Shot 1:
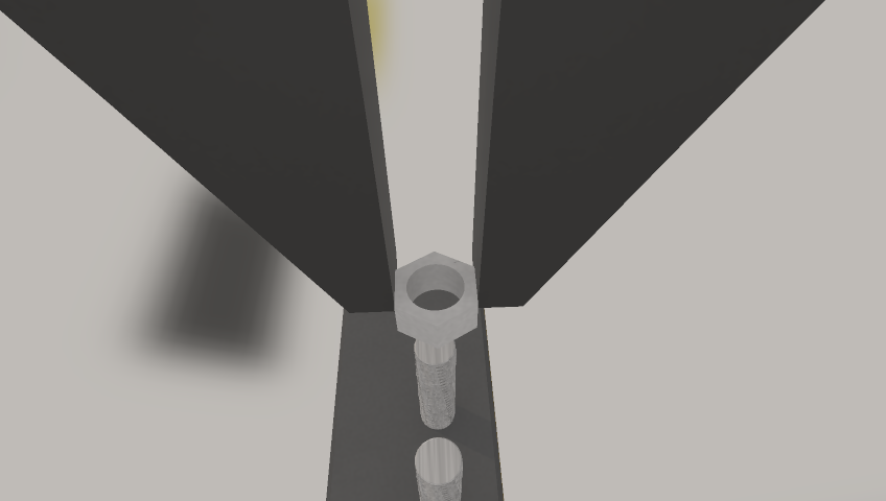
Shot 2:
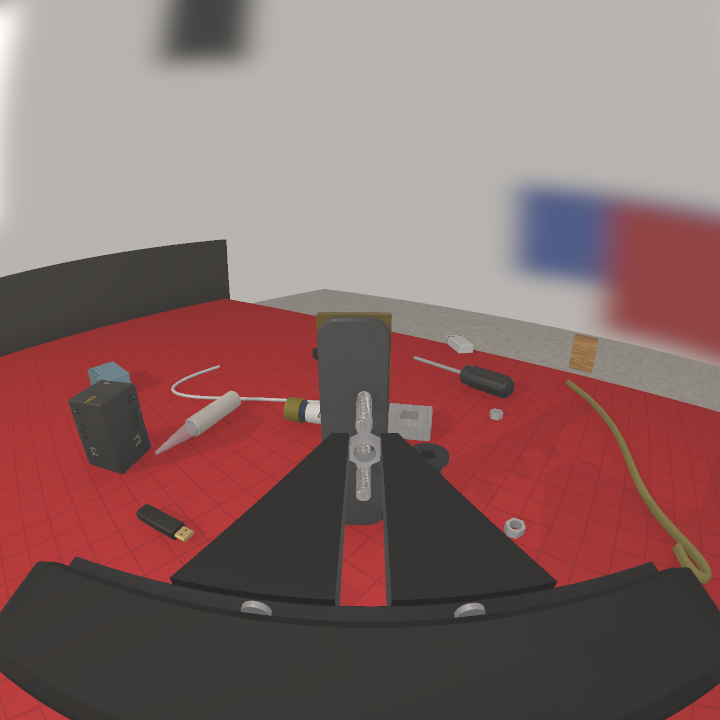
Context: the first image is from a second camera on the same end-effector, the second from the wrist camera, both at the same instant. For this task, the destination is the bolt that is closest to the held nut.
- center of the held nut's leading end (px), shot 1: (436, 311)
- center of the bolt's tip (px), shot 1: (434, 346)
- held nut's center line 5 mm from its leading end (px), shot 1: (435, 287)
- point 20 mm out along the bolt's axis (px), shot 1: (430, 256)
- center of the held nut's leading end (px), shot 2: (365, 444)
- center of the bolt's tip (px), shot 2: (363, 427)
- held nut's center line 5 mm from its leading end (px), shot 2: (364, 453)
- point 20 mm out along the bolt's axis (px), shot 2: (363, 461)
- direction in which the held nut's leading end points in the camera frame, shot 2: [0.03, -0.31, 0.95]
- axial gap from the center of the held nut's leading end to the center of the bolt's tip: 9.9 mm
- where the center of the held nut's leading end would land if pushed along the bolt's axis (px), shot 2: (365, 429)
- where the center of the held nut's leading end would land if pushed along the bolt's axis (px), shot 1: (438, 350)
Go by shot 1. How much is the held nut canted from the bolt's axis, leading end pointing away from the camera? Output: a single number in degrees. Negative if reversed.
-2
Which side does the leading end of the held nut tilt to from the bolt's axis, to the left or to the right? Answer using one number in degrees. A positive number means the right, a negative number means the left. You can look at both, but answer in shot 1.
1
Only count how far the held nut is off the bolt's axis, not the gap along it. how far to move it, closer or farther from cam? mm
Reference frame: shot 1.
farther, 0.7 mm
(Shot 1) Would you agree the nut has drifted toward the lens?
Yes
